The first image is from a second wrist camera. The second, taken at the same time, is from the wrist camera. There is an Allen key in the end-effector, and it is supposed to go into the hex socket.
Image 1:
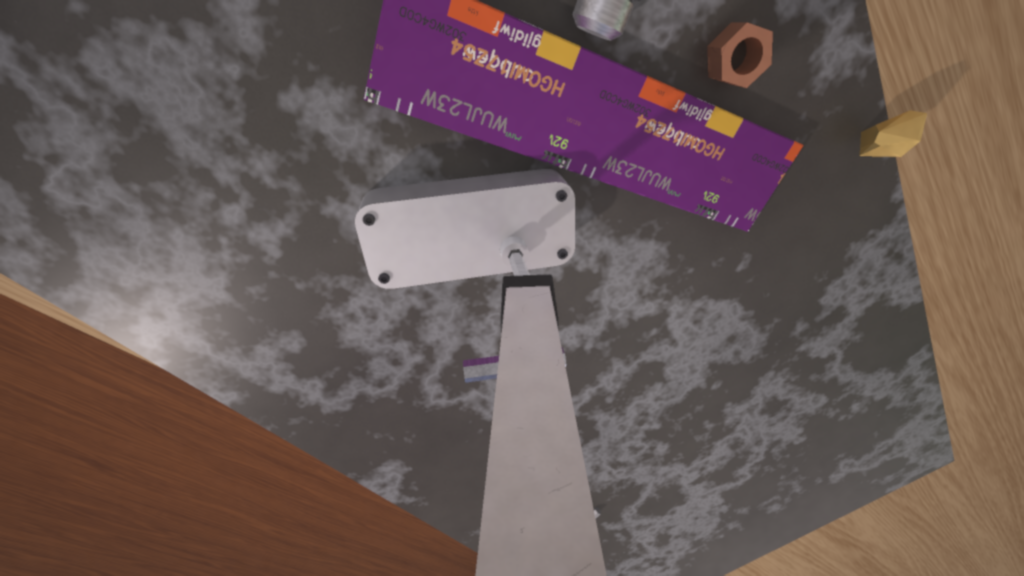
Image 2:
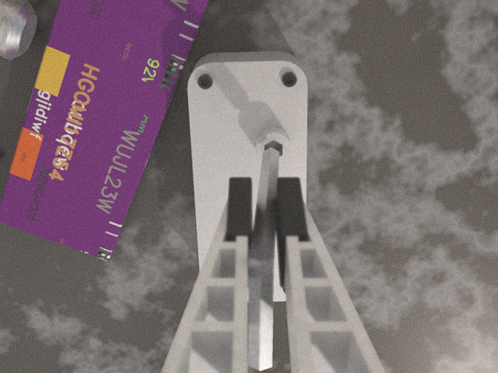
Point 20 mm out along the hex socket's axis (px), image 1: [524, 281]
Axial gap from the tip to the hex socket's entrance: 4 mm
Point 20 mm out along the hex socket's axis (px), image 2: [276, 173]
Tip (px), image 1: [515, 258]
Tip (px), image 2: [271, 155]
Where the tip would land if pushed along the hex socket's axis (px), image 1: [514, 254]
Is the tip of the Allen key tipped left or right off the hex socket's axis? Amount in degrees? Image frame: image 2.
3.7° right
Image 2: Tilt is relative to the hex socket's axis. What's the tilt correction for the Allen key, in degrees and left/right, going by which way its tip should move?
3.7° left
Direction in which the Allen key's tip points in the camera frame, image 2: [0.06, -0.38, 0.92]
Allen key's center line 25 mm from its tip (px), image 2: [268, 188]
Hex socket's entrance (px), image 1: [515, 255]
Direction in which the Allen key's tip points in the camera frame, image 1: [-0.15, -0.45, 0.88]
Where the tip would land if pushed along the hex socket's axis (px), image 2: [270, 151]
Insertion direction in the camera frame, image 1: [-0.16, -0.50, 0.85]
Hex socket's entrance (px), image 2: [273, 150]
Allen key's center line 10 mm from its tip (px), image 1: [519, 269]
